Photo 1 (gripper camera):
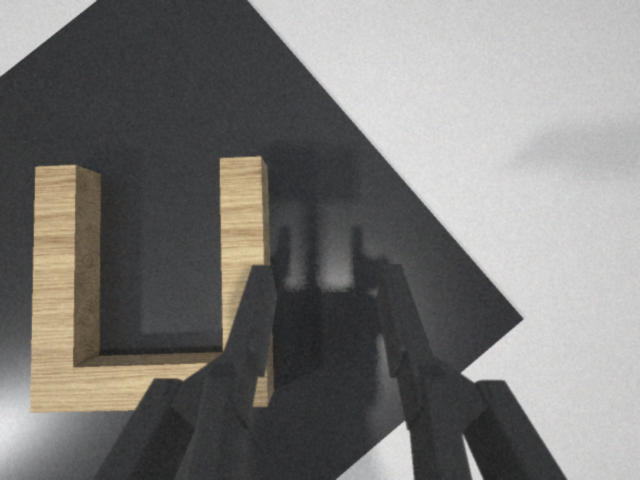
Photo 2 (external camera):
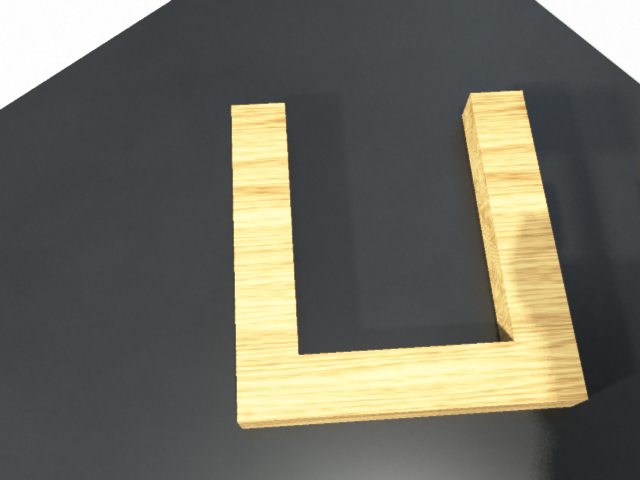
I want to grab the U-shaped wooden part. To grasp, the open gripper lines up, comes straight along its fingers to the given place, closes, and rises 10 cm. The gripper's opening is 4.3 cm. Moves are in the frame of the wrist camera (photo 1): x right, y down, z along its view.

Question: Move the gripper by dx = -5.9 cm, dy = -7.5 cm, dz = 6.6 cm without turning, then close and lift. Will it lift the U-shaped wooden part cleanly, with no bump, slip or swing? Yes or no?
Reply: No

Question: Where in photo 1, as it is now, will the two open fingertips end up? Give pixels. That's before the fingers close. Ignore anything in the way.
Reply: (199, 149) and (265, 149)
